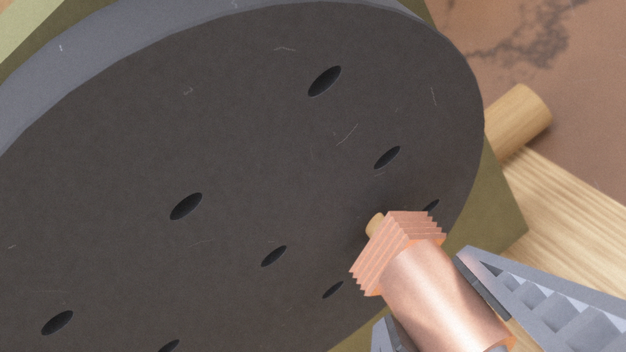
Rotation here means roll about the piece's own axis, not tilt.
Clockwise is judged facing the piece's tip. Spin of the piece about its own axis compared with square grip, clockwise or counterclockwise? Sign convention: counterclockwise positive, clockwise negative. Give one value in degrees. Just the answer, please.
-29
